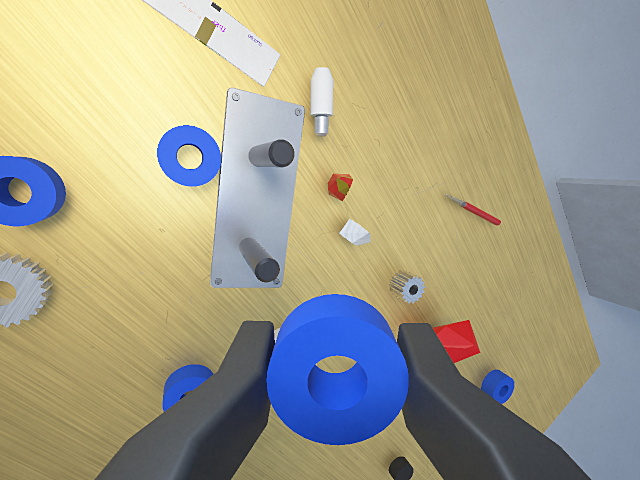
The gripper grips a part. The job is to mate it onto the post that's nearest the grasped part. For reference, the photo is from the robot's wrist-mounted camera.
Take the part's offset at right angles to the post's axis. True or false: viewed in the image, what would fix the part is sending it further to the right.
True
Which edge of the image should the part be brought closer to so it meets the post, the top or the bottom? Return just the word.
bottom
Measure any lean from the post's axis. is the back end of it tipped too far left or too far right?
left
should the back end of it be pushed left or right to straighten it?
right
